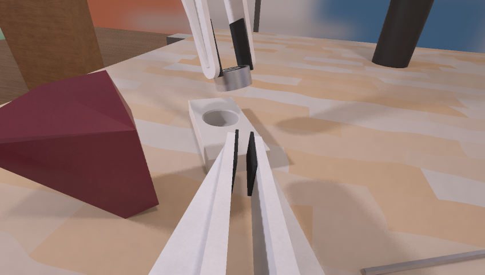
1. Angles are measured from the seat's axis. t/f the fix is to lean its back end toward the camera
true
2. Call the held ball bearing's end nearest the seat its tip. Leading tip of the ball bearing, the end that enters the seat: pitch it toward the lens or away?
Away
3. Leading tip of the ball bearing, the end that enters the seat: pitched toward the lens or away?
Toward the lens
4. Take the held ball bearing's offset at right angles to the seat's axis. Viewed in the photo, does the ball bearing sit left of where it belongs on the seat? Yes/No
No
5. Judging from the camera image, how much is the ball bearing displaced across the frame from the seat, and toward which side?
10.3 mm toward the right
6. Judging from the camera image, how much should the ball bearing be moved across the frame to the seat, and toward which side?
10.3 mm toward the left
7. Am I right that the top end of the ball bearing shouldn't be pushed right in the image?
No
